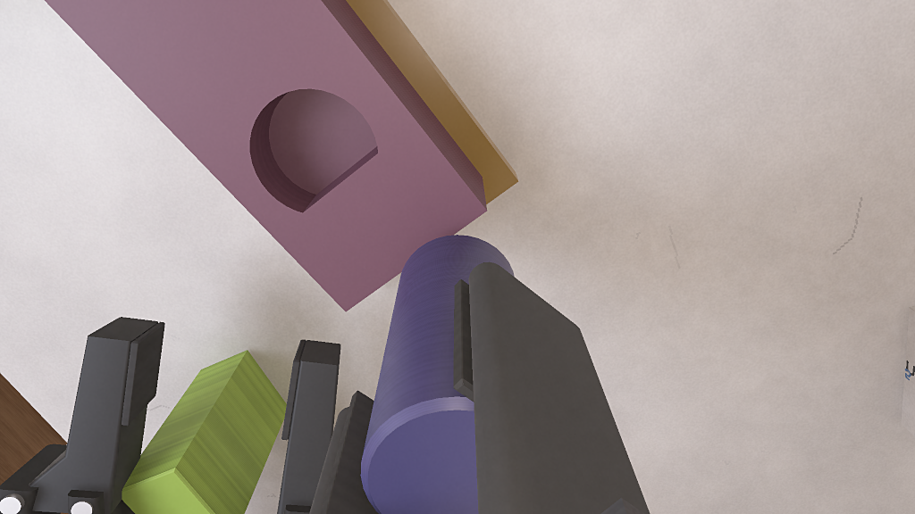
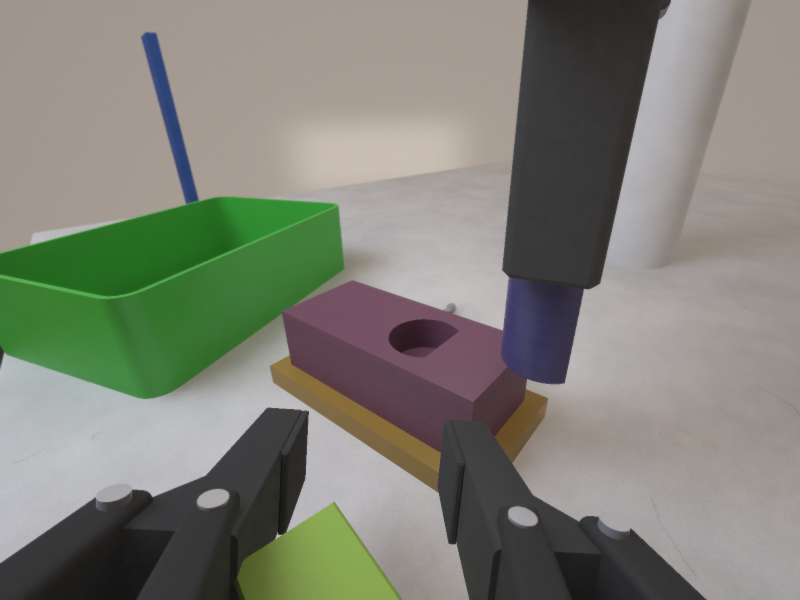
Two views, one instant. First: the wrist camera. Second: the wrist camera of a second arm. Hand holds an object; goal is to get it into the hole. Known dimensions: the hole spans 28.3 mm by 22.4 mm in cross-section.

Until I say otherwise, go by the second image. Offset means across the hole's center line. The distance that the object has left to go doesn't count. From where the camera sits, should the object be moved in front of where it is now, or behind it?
behind
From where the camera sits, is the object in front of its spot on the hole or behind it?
in front
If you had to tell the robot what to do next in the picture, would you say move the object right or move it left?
I'd say move it left.
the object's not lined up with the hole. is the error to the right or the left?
to the right
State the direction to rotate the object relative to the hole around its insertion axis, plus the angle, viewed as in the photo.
clockwise, 12.7°
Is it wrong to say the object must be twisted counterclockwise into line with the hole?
Yes
